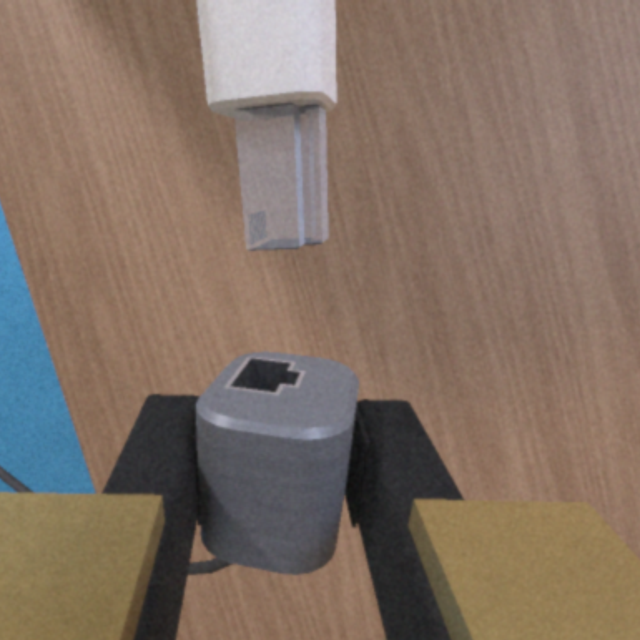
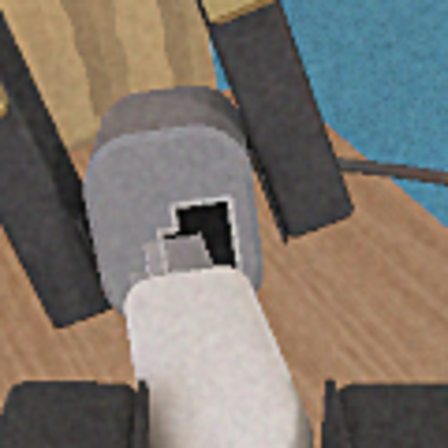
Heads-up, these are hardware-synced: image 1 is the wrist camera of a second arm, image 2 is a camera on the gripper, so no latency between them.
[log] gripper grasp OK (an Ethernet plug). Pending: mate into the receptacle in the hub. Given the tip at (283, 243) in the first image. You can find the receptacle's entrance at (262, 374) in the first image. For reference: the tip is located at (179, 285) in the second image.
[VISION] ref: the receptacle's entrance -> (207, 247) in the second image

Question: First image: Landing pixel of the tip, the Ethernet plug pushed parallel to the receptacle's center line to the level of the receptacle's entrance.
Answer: (276, 385)
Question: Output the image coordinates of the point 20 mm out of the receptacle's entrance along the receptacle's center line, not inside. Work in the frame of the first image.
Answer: (266, 241)
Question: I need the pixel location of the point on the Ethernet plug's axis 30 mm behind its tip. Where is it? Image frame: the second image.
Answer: (213, 408)
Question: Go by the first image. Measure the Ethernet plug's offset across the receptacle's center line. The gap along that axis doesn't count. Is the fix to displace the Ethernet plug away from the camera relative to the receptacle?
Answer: Yes
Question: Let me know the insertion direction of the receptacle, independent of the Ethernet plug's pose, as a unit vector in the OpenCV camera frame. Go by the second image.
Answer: [-0.03, -0.49, 0.87]
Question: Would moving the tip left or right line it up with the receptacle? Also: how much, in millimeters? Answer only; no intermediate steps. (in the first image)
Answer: Left, 2 mm
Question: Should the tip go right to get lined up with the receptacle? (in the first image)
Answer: No
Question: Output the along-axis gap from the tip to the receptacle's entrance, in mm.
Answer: 20 mm
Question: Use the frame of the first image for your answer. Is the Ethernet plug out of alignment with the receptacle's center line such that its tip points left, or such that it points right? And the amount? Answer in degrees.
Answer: Right, 6 deg
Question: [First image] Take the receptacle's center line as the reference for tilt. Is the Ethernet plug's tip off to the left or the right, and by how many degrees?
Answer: The right, 6°
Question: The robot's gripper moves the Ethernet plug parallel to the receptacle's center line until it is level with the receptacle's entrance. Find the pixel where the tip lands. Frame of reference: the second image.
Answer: (180, 225)
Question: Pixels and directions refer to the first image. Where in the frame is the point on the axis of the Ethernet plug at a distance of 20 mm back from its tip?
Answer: (273, 60)
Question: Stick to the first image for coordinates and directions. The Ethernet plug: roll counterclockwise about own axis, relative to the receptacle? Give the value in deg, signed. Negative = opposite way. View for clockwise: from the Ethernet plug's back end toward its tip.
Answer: -1
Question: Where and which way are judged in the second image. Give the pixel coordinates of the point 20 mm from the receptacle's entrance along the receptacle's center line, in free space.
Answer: (209, 307)
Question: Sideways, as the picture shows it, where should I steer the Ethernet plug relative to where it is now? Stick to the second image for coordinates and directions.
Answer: Further right
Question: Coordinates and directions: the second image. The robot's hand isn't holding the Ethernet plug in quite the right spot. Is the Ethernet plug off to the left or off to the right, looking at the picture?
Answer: It's off to the left.
